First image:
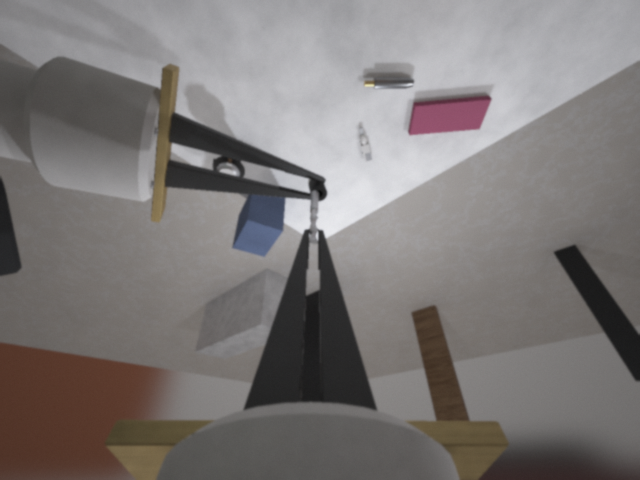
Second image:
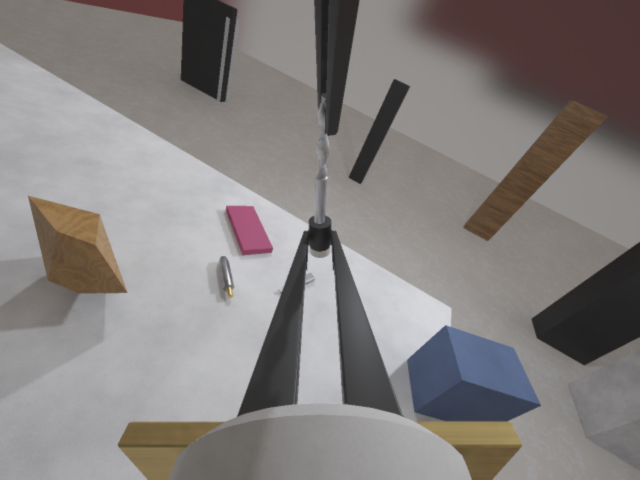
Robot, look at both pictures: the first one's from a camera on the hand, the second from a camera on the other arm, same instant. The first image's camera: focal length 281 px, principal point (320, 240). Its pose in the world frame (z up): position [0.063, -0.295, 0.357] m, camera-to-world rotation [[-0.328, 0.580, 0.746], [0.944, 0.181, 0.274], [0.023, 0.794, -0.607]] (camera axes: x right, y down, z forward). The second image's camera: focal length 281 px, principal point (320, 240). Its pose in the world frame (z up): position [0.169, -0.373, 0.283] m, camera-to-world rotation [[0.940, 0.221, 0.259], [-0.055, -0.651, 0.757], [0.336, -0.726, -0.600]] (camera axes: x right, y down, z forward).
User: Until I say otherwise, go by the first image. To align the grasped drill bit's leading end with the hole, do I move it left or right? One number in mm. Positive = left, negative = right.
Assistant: -3.4

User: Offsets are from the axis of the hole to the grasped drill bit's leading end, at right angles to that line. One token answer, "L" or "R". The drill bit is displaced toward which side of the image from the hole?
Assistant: L

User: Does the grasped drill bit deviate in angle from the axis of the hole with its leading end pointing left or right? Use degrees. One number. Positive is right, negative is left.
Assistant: 7

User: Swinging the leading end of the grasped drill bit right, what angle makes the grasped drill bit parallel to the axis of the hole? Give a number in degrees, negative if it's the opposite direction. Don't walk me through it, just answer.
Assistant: -7

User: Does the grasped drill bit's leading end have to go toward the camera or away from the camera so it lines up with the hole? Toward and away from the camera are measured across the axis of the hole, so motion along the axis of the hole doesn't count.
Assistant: Away

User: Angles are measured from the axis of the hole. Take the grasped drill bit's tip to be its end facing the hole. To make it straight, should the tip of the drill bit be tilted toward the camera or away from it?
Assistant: The tip should be tilted 2° toward the camera.

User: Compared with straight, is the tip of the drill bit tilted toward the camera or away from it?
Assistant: The tip is tilted 2° away from the camera.
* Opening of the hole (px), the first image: (319, 193)
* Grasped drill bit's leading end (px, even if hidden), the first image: (314, 193)
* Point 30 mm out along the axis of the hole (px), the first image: (324, 211)
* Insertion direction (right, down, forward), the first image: [-0.13, -0.55, 0.82]
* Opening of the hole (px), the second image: (320, 221)
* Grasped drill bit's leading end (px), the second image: (319, 221)
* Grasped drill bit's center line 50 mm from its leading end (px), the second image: (323, 139)
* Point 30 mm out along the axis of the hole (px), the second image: (320, 175)
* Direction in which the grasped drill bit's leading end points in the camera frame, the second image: [-0.03, 0.67, 0.74]
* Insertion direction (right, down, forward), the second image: [0.00, 0.76, 0.65]
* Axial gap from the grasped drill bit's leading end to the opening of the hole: 3.3 mm
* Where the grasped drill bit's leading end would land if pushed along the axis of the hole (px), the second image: (319, 225)
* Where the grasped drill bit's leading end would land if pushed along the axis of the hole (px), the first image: (314, 192)

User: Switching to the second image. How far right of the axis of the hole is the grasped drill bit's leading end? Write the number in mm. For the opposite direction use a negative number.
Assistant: -0.2
